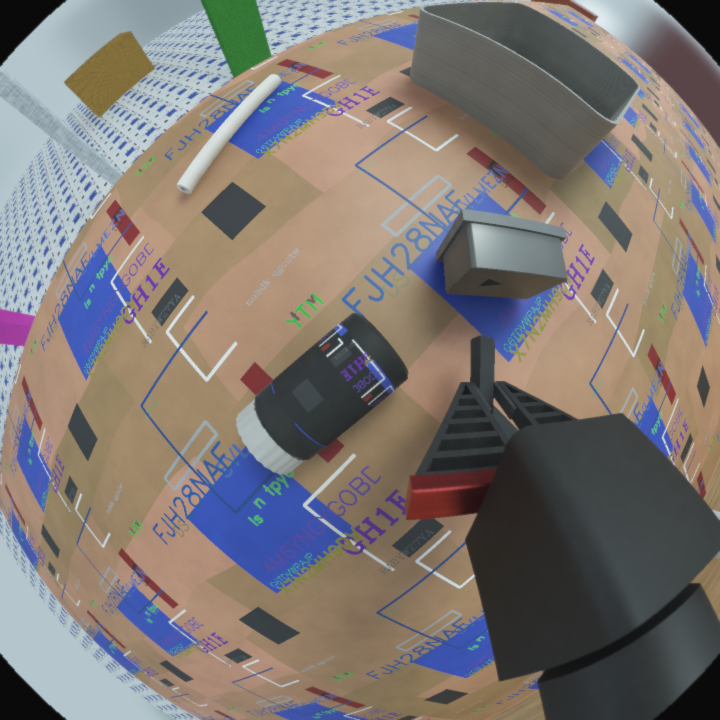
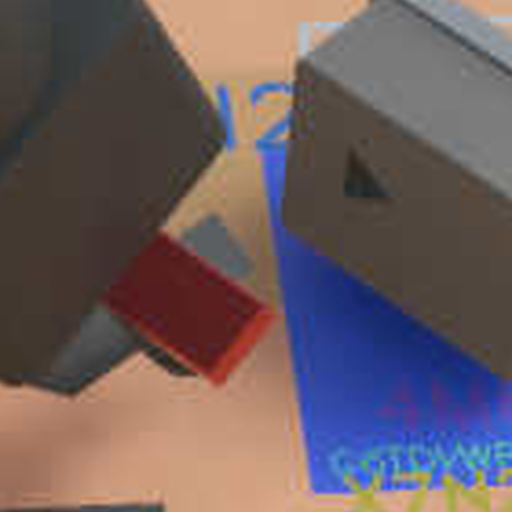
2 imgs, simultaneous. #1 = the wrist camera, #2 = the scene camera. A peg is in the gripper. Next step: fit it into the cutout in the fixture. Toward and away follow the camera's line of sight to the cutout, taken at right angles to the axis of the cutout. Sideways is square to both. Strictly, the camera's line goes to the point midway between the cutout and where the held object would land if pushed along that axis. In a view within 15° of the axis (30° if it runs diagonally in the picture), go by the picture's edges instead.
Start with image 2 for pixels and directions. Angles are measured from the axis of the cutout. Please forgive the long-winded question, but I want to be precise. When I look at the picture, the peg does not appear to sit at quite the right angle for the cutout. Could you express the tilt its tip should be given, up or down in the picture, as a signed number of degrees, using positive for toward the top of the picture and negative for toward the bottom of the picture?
+3°
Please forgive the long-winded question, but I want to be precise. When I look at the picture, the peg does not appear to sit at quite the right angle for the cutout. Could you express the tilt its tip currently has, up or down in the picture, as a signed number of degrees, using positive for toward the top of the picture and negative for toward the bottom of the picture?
-3°
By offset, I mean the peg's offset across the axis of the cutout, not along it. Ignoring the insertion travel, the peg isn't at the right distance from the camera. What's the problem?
It's too far from the camera.
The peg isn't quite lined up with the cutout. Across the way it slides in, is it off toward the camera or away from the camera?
away
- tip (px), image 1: [481, 336]
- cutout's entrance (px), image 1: [490, 283]
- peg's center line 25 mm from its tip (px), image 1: [481, 391]
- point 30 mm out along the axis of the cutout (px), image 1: [494, 345]
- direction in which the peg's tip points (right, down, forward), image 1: [0.04, -1.00, 0.07]
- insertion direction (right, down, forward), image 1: [0.00, -1.00, 0.05]
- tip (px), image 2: [228, 244]
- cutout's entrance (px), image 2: [361, 181]
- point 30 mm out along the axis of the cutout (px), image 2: [243, 277]
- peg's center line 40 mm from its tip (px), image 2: [55, 366]
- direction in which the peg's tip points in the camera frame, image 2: [0.71, -0.52, 0.47]
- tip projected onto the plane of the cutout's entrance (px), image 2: [332, 161]
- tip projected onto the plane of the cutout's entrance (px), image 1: [478, 282]
